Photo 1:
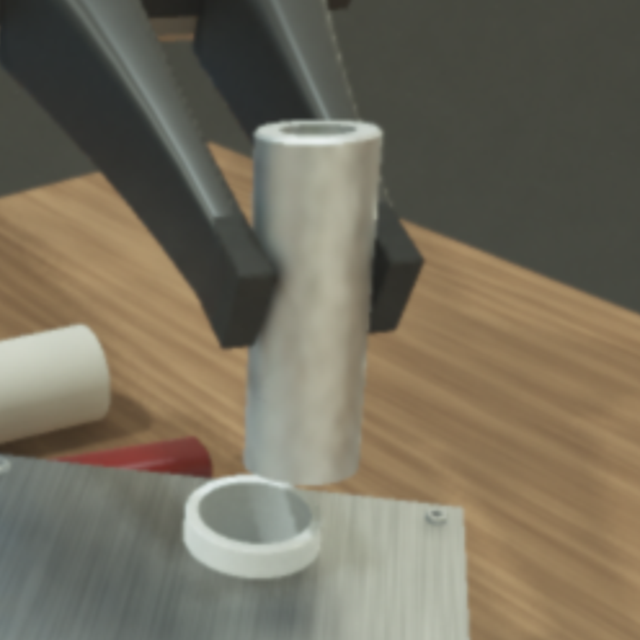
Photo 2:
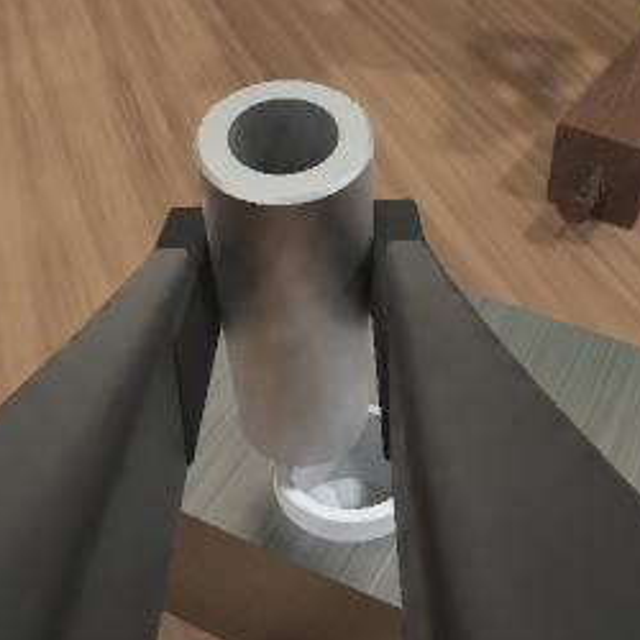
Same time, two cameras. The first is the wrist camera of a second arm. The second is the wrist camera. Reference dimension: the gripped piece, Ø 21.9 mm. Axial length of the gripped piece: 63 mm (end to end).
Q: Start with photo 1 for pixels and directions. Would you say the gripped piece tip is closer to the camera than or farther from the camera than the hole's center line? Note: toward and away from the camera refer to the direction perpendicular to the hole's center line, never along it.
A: Farther
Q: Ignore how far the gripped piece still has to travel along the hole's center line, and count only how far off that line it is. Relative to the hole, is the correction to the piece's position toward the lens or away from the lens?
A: Toward the lens
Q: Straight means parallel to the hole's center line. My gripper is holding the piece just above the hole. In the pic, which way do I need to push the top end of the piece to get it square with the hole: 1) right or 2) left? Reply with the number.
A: 1
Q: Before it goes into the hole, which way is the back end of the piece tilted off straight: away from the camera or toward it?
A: The back end is tilted 9° away from the camera.
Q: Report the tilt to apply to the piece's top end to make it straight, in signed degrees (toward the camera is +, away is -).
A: +9°
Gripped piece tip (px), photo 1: (301, 463)
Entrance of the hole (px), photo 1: (254, 511)
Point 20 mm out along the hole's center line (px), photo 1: (263, 424)
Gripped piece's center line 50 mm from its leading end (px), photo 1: (313, 203)
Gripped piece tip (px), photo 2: (303, 409)
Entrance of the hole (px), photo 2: (350, 457)
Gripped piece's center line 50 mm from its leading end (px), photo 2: (288, 206)
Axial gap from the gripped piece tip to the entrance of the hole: 11.0 mm
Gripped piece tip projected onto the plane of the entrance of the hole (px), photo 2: (304, 450)
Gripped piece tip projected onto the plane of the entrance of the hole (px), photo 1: (295, 510)
